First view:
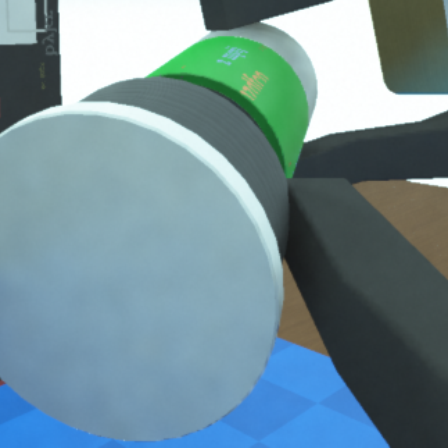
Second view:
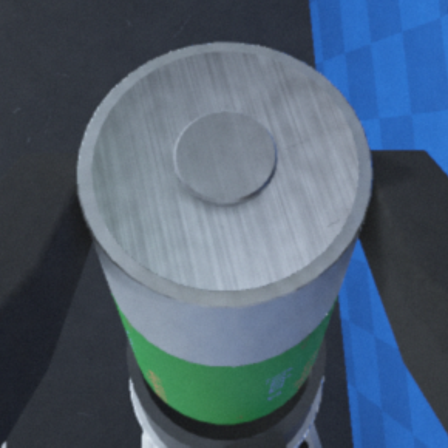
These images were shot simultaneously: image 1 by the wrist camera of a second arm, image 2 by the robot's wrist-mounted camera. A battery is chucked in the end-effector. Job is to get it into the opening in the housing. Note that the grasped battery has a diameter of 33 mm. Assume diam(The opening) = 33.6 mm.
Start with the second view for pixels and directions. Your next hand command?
It's lined up and straight, so guide it straight in.
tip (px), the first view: [184, 171]
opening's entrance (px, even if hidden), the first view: [159, 203]
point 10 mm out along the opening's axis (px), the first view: [177, 180]
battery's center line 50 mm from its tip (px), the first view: [239, 99]
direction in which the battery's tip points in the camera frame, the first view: [-0.33, 0.24, -0.91]
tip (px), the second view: [226, 322]
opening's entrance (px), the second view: [226, 343]
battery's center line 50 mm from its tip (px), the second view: [225, 201]
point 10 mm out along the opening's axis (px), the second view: [226, 328]
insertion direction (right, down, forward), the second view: [-0.02, 0.57, 0.82]
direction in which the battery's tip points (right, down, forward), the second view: [-0.02, 0.57, 0.82]
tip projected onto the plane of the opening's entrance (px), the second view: [226, 344]
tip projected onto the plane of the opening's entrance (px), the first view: [159, 203]
